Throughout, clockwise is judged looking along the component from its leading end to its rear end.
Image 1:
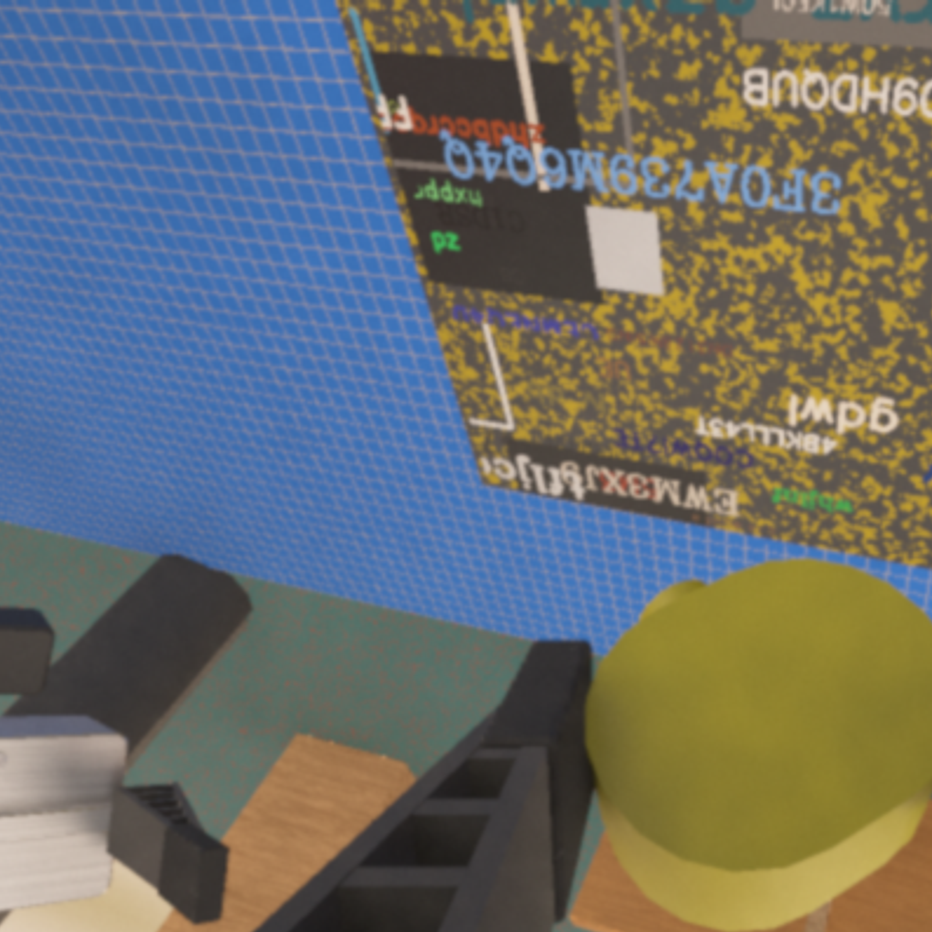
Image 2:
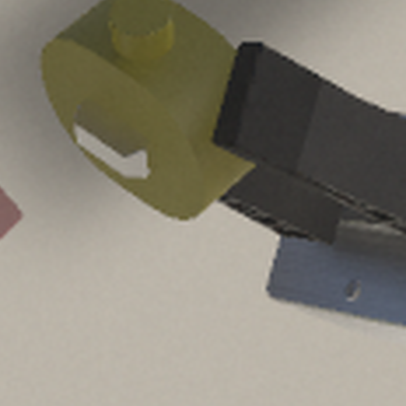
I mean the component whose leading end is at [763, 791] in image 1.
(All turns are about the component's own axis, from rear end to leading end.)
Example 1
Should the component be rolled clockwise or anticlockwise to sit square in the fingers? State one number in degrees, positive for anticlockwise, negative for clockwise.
32
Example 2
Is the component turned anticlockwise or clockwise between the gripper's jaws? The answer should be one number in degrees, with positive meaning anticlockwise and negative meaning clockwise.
-32
